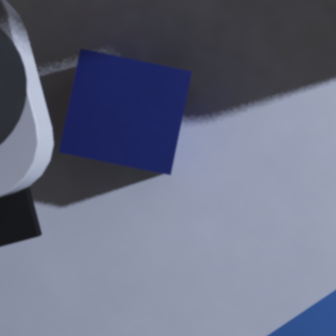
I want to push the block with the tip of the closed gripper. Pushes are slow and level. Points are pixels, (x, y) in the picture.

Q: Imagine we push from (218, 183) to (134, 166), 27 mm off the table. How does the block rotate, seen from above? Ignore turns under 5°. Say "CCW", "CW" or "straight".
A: CW
